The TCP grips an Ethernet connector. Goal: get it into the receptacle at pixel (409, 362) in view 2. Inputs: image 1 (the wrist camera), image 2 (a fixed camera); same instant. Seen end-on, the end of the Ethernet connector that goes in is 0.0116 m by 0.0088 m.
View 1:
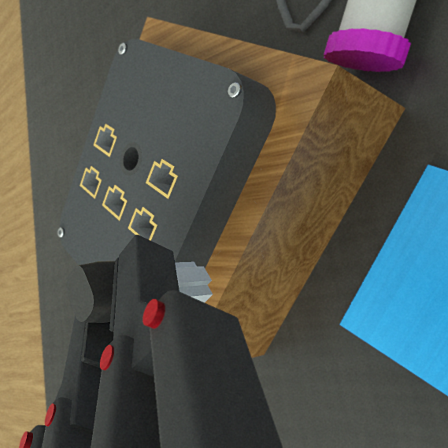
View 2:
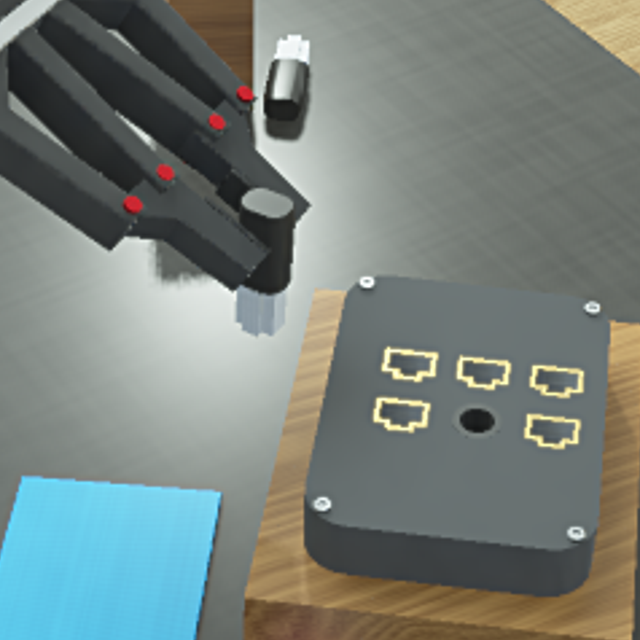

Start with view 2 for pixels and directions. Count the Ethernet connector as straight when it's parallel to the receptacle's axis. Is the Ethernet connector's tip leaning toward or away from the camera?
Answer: It's leaning toward the camera.
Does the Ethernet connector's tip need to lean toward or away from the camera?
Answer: It needs to lean away from the camera.
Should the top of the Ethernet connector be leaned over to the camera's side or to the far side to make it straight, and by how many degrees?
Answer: To the camera's side, 3 degrees.
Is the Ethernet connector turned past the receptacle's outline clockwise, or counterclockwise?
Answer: clockwise
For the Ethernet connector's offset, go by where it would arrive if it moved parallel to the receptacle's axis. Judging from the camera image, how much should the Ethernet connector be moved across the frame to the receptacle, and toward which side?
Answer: 41.2 mm toward the right
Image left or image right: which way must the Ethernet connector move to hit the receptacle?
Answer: Image right
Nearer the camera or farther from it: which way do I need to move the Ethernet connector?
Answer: Nearer the camera.
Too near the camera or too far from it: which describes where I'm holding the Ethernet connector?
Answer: Too far from it.
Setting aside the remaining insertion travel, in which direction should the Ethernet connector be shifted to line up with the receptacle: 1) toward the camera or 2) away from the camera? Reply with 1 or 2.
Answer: 1
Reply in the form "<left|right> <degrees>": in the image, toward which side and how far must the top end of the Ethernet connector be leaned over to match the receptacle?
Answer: left 2
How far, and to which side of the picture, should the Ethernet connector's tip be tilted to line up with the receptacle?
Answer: 2° to the right
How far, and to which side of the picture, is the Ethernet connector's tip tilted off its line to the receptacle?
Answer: 2° to the left
